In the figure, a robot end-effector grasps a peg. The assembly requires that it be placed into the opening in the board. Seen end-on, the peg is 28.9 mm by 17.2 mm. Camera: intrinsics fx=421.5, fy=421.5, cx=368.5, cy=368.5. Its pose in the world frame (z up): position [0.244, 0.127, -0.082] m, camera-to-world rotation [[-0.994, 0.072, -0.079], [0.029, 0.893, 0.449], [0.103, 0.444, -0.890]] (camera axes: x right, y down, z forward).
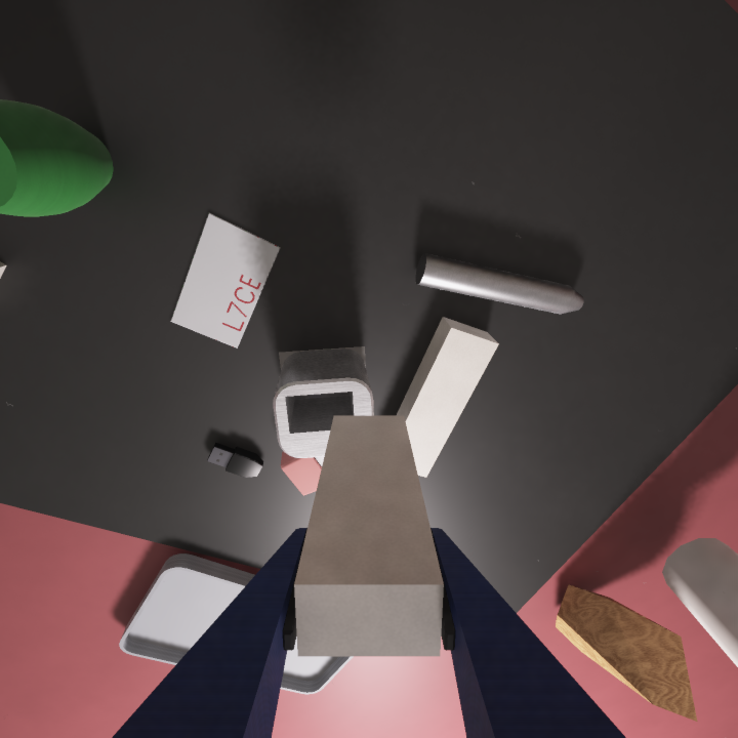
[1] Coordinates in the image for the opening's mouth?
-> [320, 412]

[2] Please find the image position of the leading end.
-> [369, 435]

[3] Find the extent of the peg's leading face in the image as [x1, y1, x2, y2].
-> [333, 415, 404, 454]

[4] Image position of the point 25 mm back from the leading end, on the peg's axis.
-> [369, 462]

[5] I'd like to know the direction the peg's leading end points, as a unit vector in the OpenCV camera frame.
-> [0.00, -0.24, 0.97]

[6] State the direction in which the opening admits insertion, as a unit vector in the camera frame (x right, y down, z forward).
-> [-0.10, -0.35, 0.93]

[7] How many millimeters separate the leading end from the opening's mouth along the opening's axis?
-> 26 mm

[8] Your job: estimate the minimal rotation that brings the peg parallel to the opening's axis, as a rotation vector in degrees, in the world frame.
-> [-7, -5, -1]

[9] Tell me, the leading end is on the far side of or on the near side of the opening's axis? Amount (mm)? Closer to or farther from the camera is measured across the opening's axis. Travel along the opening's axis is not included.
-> 1 mm to the near side

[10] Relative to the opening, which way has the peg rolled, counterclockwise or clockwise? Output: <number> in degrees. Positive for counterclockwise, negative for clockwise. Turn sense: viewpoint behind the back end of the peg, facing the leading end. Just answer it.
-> -2.6

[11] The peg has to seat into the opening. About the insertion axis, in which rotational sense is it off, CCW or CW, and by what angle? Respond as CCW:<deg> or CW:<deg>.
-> CW:2.6

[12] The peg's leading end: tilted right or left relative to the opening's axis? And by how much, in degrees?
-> 5.2° right

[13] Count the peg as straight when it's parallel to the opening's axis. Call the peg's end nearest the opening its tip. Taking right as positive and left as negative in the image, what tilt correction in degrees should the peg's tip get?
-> -5.2°

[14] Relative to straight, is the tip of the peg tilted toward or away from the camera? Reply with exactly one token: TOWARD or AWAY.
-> AWAY

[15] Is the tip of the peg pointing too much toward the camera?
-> No

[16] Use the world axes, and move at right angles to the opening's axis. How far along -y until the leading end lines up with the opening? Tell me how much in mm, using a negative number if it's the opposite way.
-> -1

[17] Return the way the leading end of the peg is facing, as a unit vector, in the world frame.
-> [-0.09, 0.22, -0.97]

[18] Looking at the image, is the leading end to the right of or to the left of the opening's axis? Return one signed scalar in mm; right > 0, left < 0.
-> 20

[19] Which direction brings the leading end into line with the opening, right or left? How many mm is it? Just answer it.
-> 20 mm left
